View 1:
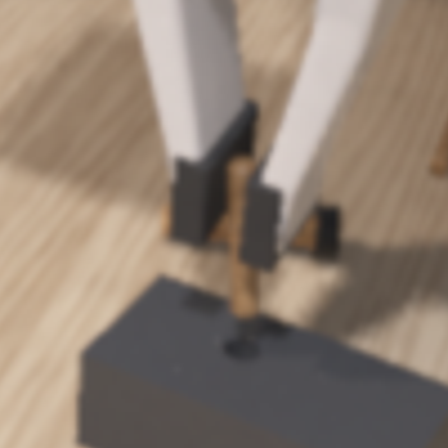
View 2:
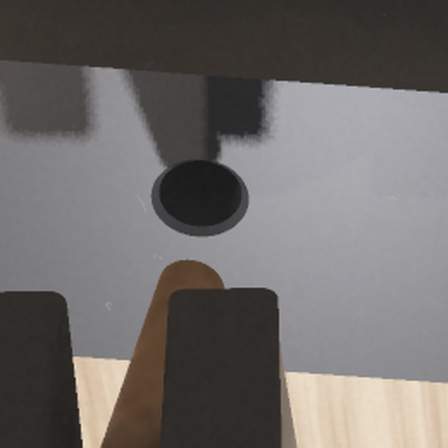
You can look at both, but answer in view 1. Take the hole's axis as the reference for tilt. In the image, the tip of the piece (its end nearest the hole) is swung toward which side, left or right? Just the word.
right
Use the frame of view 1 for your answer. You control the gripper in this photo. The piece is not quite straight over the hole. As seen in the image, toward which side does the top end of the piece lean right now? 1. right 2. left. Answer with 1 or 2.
2
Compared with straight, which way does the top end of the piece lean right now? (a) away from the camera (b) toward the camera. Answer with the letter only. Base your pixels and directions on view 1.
a
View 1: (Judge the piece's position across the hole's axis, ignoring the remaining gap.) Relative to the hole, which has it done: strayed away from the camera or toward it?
toward
